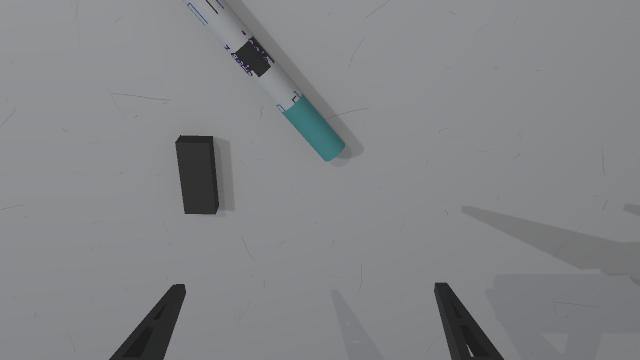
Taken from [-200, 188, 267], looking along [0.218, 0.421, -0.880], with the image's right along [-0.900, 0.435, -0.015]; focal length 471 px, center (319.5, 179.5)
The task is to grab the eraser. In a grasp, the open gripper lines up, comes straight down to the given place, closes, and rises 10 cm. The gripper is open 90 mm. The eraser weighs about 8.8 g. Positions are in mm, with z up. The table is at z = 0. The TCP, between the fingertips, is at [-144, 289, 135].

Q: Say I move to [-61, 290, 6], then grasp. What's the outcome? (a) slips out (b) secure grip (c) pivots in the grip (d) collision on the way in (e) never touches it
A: b

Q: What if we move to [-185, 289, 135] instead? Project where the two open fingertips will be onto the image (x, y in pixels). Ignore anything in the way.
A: [283, 249] and [546, 247]

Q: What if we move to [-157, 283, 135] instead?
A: [206, 263] and [463, 261]

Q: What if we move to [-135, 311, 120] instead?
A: [205, 306] and [423, 305]

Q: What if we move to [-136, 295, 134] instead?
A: [176, 302] and [417, 301]
